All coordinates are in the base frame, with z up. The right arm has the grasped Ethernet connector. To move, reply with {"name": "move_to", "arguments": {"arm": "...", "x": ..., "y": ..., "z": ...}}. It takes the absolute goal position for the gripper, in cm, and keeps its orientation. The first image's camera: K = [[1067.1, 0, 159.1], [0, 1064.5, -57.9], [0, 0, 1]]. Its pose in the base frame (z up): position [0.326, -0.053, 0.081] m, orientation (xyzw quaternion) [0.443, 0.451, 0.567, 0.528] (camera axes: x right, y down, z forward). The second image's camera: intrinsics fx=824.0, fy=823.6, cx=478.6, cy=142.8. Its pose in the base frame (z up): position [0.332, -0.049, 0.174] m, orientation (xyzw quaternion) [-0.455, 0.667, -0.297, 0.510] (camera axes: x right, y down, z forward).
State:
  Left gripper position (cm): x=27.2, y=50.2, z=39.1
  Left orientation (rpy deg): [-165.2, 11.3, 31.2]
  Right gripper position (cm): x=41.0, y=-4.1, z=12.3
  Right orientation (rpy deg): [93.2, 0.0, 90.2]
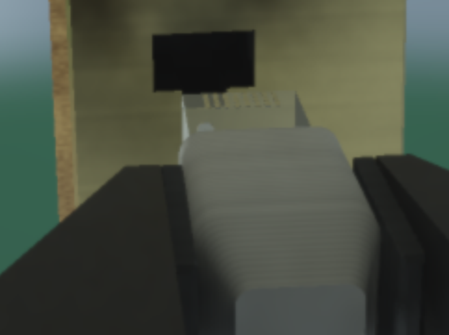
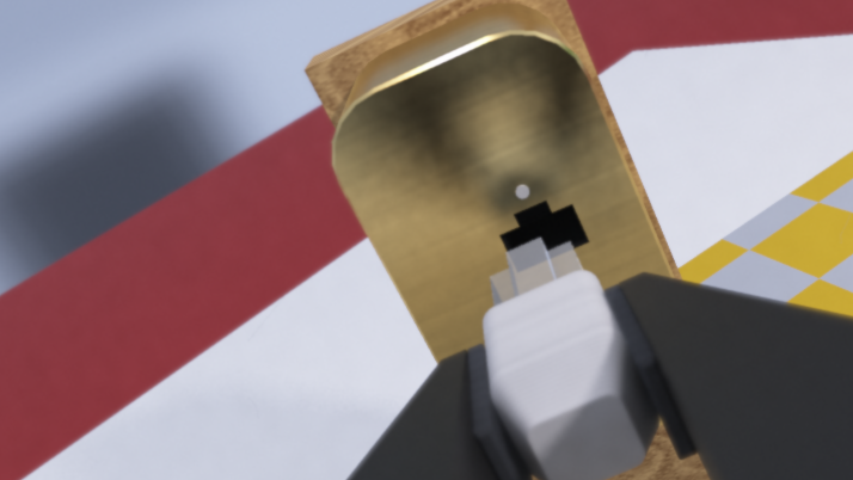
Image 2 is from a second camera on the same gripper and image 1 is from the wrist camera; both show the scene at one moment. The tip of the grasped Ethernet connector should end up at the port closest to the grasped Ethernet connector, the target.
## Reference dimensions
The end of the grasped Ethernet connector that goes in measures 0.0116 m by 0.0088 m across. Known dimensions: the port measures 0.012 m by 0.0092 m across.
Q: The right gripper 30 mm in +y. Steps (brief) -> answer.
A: Now at x=41.0, y=-4.1, z=12.3
Move by x=0.0, y=3.0, z=0.0
x: 41.0 + 0.0 = 41.0
y: -4.1 + 3.0 = -1.1
z: 12.3 + 0.0 = 12.3
So: {"name": "move_to", "arguments": {"arm": "right", "x": 41.0, "y": -1.1, "z": 12.3}}
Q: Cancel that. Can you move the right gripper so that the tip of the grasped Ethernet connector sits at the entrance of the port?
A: {"name": "move_to", "arguments": {"arm": "right", "x": 42.5, "y": -4.3, "z": 12.1}}
